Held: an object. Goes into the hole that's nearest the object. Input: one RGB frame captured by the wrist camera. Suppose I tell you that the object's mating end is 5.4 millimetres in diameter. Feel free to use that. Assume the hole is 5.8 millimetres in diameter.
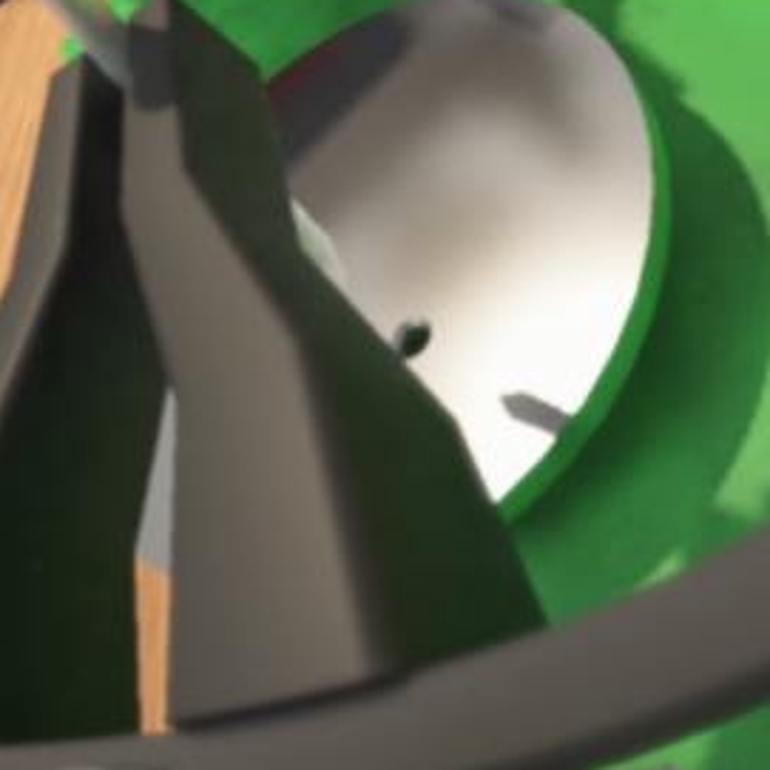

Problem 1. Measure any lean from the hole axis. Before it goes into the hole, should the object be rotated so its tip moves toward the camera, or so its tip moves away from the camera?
It should be rotated so its tip moves toward the camera.
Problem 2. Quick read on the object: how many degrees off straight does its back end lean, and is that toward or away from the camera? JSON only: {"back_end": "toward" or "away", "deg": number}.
{"back_end": "toward", "deg": 1.5}
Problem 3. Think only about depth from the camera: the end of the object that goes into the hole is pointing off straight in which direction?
Away from the camera
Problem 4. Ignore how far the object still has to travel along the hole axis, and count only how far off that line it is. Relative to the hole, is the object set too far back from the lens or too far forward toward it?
Too far forward toward the lens, 7.5 mm.
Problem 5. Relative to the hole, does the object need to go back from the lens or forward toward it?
Back from the lens, 7.5 mm.
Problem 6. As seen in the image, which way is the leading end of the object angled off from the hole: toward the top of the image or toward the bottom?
bottom
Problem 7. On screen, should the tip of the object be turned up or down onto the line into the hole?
up
